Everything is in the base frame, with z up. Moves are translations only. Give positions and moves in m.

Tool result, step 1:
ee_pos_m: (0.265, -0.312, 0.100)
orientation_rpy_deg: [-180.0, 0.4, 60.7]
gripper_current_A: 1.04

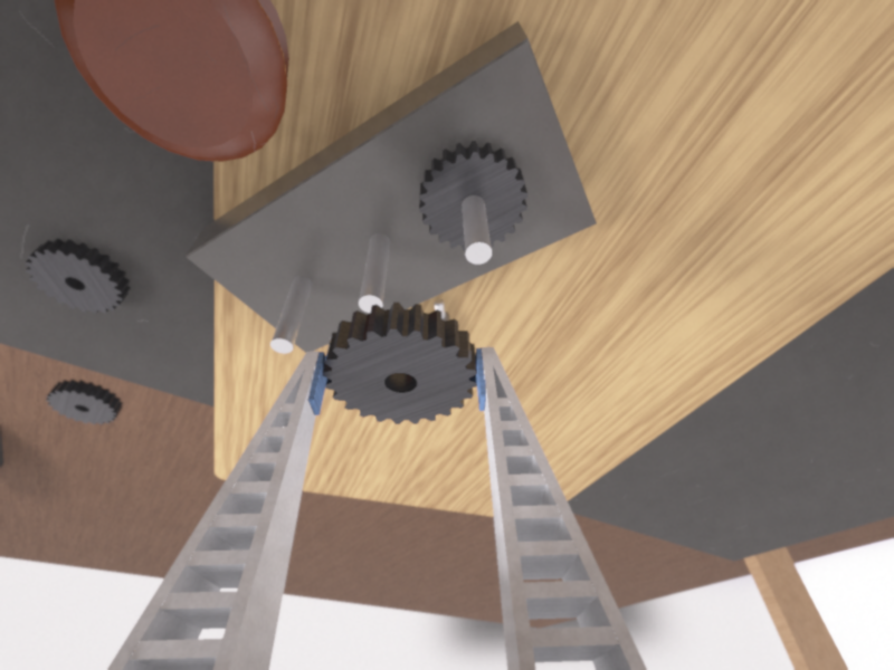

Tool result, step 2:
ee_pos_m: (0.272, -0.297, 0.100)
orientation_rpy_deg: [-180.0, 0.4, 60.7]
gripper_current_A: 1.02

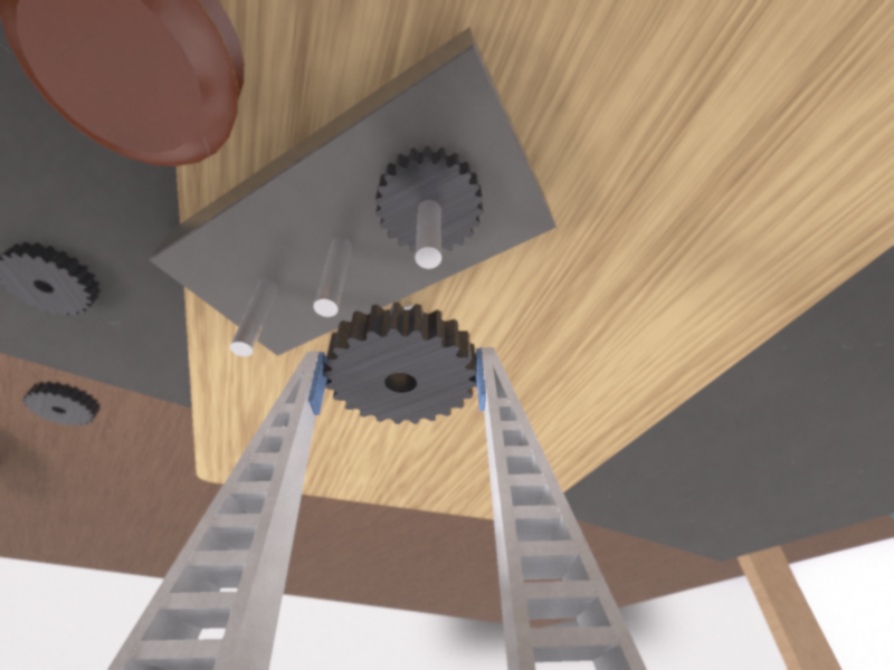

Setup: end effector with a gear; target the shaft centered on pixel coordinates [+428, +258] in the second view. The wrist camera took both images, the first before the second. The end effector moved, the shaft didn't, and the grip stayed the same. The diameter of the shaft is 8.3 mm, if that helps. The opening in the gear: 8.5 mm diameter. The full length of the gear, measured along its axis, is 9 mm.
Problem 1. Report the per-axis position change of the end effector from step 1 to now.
(0.007, 0.015, 0.000)

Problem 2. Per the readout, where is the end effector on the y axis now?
-0.297 m
